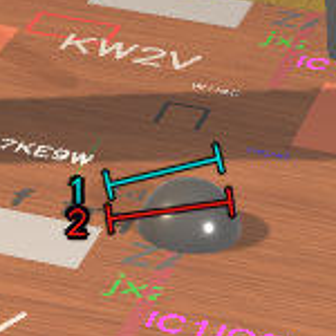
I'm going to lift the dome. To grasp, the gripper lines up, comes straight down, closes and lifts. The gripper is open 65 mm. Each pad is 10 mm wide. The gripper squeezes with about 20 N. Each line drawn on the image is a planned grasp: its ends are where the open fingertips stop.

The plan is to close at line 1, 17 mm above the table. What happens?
The fingers miss it, and close on air.
